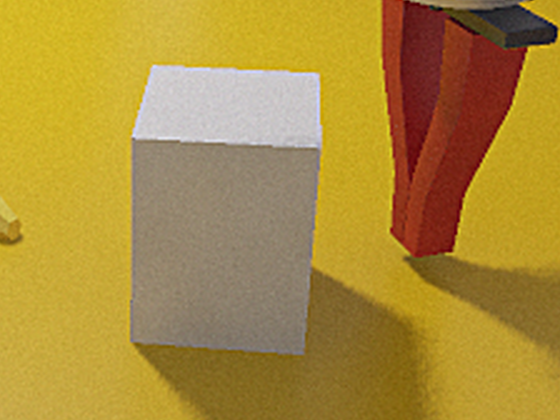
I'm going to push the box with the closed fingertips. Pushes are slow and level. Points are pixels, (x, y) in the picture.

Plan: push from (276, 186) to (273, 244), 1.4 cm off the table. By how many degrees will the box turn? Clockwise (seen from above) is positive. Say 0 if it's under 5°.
38
